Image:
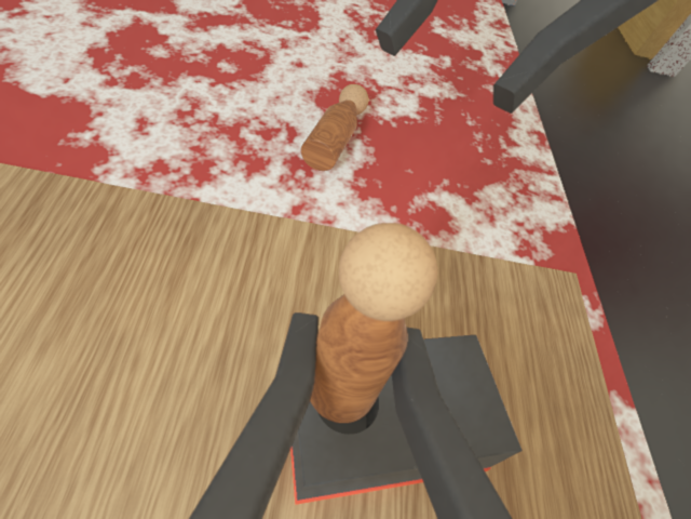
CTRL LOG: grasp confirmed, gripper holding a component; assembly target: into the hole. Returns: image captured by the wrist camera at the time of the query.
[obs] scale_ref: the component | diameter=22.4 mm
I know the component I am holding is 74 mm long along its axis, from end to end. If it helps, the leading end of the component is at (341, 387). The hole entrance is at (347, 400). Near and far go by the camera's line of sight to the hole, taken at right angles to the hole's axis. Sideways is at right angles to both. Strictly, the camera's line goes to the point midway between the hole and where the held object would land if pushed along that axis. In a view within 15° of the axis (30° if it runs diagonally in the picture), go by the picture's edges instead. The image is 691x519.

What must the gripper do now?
Shift the component 3.6 mm right and 4.5 mm to the far side. Then slide it straight in.
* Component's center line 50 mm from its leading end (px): (373, 307)
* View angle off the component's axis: 23°
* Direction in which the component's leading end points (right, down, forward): [-0.15, 0.61, 0.77]
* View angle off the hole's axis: 22°
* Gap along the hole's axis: 18.3 mm
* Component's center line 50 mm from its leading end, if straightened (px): (376, 307)
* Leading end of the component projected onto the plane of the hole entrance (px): (333, 406)
